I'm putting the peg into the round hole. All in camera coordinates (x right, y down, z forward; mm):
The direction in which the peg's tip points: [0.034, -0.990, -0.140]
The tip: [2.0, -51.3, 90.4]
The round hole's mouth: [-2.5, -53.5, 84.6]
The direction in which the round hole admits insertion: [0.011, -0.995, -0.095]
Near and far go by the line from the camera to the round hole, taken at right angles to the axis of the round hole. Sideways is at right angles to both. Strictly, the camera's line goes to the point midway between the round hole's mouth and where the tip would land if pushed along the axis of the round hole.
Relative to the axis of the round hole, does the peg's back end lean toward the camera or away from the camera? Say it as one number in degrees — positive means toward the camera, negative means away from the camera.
-2.6

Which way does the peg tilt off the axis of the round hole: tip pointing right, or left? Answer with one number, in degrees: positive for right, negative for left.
1.3

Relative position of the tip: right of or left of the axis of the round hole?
Right

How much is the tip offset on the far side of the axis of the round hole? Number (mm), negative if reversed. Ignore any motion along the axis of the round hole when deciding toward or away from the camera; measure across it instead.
5.5
